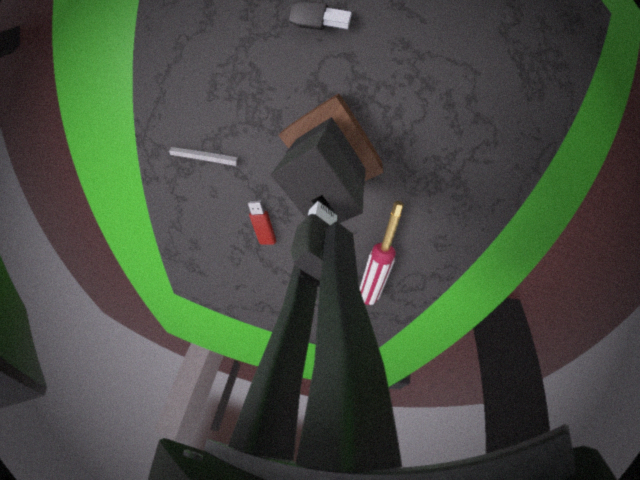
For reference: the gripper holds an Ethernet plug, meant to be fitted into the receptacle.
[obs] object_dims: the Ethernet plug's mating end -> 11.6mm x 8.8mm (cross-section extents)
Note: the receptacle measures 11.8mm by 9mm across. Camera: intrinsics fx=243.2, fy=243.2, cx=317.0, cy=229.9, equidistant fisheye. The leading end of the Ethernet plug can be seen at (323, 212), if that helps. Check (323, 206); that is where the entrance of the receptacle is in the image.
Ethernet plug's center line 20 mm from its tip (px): (319, 239)
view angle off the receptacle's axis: 35 degrees
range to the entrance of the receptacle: 11.8 cm
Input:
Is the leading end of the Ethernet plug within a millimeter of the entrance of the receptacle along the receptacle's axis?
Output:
no
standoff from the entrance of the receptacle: 4 mm
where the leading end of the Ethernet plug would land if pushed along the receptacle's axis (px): (324, 207)
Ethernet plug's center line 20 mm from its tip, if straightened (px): (315, 240)
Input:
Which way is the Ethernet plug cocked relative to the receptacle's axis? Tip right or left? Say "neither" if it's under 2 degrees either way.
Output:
left
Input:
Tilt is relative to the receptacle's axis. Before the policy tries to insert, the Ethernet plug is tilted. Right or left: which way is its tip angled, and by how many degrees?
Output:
Left, 3 degrees
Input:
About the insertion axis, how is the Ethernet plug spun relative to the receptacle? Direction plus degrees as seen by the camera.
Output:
CCW 16°
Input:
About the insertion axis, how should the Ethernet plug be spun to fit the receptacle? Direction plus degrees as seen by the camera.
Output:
CW 16°
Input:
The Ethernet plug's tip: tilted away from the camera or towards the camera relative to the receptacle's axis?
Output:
away
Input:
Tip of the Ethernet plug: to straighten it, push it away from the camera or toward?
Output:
Toward
